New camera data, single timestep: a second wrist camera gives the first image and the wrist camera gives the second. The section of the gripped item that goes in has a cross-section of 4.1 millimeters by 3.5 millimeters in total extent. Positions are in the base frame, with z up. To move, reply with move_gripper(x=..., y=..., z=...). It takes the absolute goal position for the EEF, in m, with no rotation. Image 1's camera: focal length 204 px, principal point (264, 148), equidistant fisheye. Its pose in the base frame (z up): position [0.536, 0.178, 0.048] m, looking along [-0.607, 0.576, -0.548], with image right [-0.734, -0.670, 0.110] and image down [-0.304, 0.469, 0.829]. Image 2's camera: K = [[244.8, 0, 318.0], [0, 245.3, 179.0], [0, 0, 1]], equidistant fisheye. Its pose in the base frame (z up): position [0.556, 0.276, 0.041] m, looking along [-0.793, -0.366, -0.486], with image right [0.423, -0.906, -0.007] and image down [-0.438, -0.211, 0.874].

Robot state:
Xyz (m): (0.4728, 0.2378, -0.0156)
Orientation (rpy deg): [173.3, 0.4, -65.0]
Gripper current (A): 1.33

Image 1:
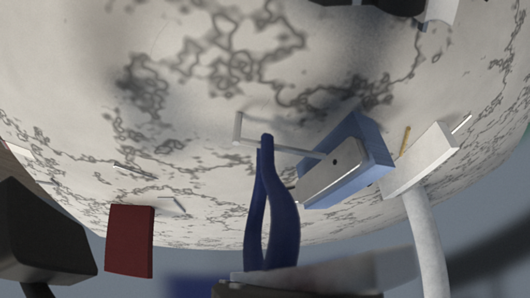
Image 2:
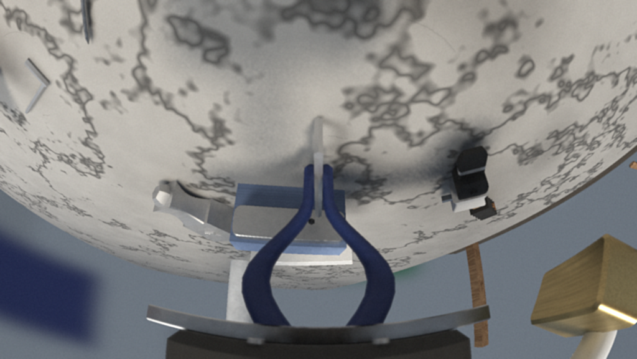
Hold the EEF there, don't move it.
move_gripper(x=0.4728, y=0.2378, z=-0.0156)
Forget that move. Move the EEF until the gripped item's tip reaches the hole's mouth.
move_gripper(x=0.4621, y=0.2374, z=-0.0150)
